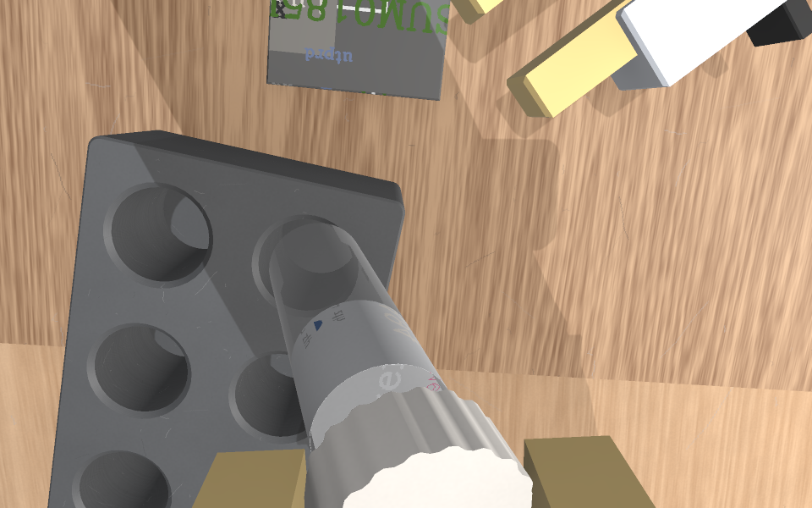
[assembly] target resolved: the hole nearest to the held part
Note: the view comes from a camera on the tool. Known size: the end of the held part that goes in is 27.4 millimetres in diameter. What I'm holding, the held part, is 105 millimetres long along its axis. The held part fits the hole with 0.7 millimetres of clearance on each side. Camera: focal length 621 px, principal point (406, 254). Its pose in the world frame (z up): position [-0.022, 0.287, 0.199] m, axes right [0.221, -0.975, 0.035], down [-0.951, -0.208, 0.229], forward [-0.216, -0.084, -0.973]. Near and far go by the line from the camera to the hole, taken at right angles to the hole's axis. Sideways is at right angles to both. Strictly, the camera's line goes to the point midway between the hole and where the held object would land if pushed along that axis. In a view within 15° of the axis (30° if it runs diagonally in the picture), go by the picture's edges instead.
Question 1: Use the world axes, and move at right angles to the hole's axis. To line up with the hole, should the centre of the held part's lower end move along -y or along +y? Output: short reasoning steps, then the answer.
Move right ≈ -2.8 mm, along [-0.22, -0.97, 0.00]
Move farther from the camera ≈ 3.2 mm, along [-0.97, 0.22, 0.00]
y: -2.8 × -0.97 + 3.2 × 0.22 = 3.4 mm
Answer: +y
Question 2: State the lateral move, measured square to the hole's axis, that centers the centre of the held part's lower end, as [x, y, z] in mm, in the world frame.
[-2.5, 3.4, 0.0]
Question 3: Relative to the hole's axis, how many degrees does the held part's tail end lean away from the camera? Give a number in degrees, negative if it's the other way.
2
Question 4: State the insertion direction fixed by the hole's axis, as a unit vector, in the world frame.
[0.00, 0.00, -1.00]
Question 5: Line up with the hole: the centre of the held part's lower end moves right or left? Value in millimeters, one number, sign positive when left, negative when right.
2.8
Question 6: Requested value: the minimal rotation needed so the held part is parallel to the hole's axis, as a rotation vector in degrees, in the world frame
[-16, 5, 0]
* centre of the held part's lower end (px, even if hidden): (316, 265)
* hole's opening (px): (305, 267)
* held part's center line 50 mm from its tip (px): (352, 351)
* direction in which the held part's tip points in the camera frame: [-0.29, -0.37, 0.88]
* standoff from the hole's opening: 5.4 mm
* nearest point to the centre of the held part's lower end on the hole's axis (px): (303, 271)
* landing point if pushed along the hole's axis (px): (317, 261)
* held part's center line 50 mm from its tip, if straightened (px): (291, 323)
